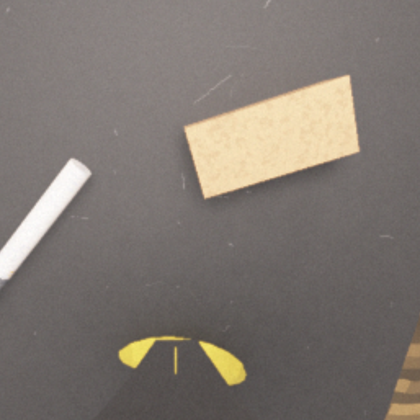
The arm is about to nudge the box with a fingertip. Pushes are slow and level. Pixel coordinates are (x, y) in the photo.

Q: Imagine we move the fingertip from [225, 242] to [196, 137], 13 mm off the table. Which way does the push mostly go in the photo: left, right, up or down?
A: up

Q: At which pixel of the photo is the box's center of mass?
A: [265, 138]

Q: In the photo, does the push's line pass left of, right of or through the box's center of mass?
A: Left of it

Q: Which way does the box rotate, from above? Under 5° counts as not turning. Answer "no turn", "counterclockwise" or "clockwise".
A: clockwise
